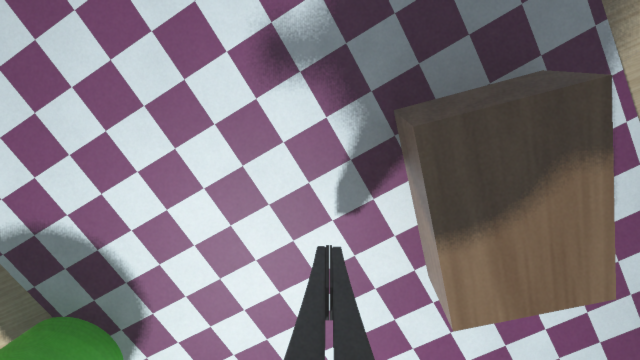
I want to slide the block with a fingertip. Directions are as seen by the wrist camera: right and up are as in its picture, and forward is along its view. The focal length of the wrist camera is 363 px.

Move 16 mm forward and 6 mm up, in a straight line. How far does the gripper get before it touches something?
All the way
